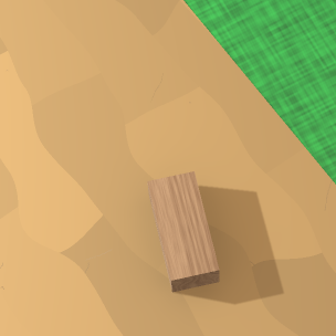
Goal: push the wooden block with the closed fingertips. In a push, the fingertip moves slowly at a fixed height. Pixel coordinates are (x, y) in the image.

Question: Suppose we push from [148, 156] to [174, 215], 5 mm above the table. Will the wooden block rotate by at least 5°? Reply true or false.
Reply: false

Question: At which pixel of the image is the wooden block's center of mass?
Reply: [183, 231]

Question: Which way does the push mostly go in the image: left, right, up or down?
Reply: down
